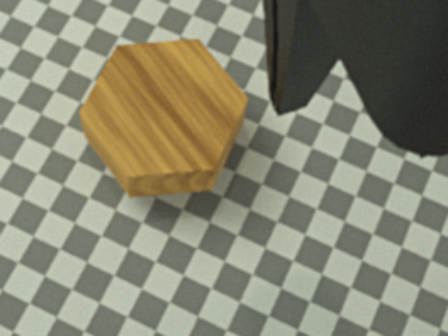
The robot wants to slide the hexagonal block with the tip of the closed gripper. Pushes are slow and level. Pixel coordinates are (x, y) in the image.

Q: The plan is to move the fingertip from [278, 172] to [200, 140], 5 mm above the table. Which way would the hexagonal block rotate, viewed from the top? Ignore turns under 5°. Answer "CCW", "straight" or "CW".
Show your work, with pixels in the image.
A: In the image, it goes mostly left.
The center of mass is at [164, 117]. Projected to the push's height, it's at [164, 124].
The push's line passes through the center of mass.
Pushing left, through the center of mass, slides it with almost no turn.
Answer: straight
